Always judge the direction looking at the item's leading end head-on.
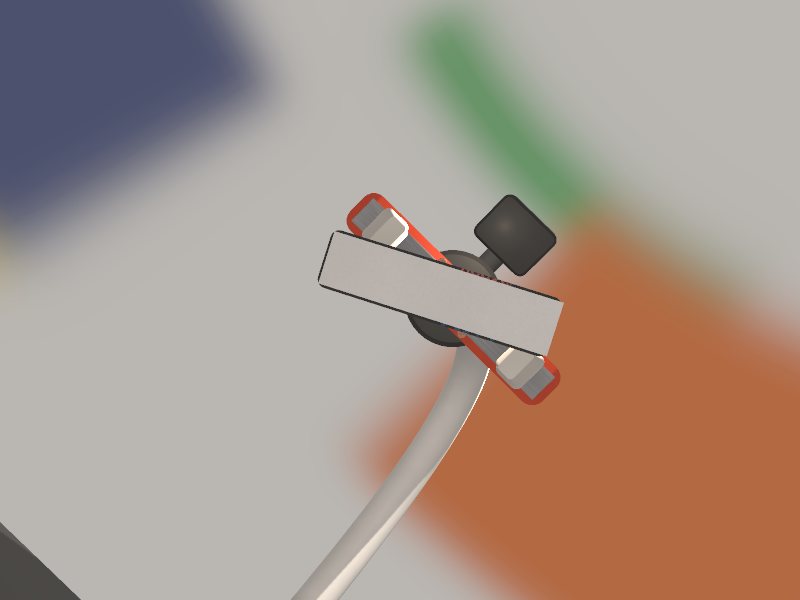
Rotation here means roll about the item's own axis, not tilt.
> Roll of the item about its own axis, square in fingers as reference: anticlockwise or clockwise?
anticlockwise
